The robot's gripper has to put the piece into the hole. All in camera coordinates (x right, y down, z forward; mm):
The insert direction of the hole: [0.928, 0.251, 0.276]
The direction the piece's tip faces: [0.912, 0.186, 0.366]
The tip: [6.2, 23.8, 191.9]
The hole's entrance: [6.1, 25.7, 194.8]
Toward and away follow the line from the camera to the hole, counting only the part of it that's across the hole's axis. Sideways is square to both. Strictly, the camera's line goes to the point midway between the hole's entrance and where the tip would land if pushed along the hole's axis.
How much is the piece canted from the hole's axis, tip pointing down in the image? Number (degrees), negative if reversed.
-4

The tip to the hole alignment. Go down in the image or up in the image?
down

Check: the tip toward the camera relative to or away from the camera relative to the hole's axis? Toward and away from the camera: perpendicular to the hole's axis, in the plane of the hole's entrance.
toward

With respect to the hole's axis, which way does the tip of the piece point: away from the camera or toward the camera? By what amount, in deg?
5° away
